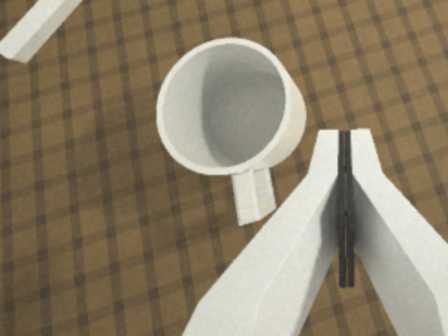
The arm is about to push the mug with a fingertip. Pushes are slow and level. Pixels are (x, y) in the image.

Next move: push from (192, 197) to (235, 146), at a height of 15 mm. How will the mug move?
It slides along with almost no turn.
